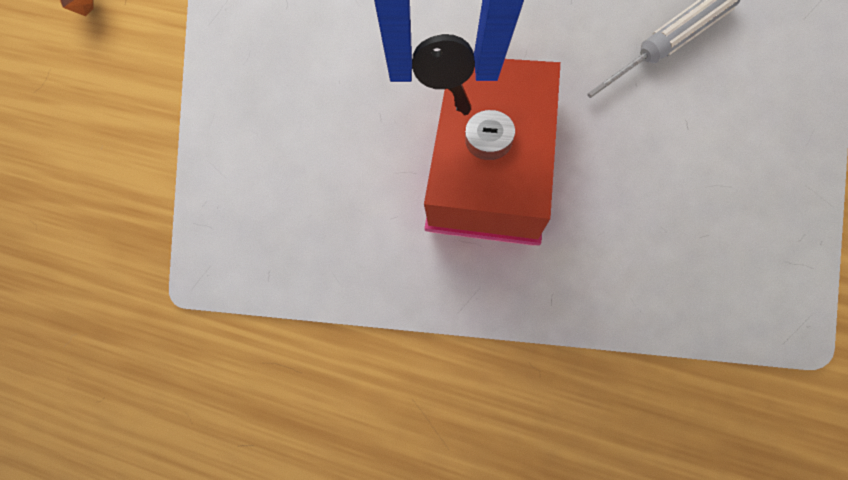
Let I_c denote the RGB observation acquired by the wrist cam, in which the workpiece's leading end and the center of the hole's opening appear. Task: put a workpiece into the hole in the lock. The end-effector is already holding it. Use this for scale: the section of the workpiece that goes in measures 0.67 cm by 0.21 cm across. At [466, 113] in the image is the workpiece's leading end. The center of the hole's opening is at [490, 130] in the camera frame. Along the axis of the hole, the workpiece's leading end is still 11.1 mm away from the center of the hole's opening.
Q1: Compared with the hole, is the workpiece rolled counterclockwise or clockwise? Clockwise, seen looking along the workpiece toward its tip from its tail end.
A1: Counterclockwise
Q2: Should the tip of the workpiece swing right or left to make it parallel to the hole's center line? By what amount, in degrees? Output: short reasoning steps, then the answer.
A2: Tip at [466, 113]
30 mm back along its center line: [444, 66]
If it were straight, that would be at [467, 63]
The difference has a component of 23.0 px left
At about 2.57 px/mm, that's 23.0 / 2.57 = 8.9 mm
Its tail end leans asin(8.9 / 30) = 17° that way, so its tip points right
Final answer: Left, 17°
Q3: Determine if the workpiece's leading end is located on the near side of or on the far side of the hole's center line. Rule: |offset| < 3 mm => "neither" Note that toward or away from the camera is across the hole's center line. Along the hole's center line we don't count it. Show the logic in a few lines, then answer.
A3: Tip at [466, 113], hole at [490, 130]
Gap along the axis ≈ 11.1 mm
Pushed straight in, it lands at [465, 127]
Its miss has a component of 1.4 px to the far side
Scale that way ≈ 1.75 px/mm
Offset = 1.4 / 1.75 = 0.8 mm
Final answer: neither
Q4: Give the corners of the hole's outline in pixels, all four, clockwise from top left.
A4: [483, 127], [497, 128], [497, 133], [482, 132]
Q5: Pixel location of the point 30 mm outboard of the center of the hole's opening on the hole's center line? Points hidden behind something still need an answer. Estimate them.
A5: [495, 86]
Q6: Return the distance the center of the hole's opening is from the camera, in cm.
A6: 19.4 cm
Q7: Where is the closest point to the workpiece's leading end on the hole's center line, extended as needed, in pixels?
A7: [492, 115]
